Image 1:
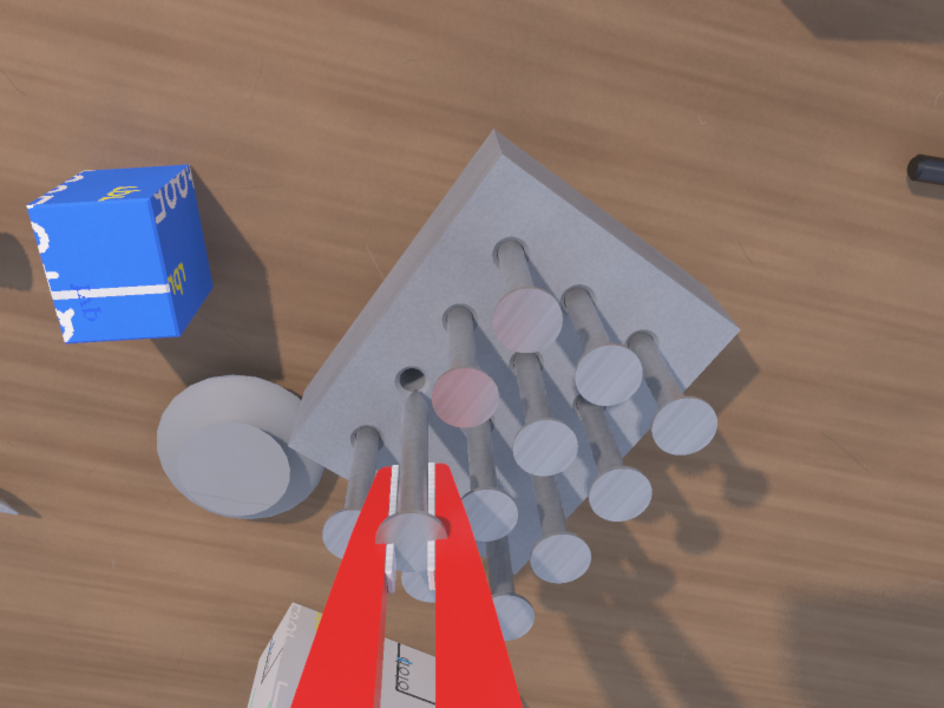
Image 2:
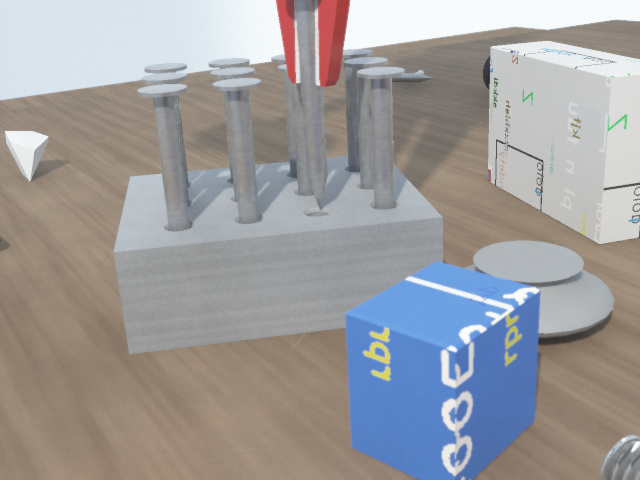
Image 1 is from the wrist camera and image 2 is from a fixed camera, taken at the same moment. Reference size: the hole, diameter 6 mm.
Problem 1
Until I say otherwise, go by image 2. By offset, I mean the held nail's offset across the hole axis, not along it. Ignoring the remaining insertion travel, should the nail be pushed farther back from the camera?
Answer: No.
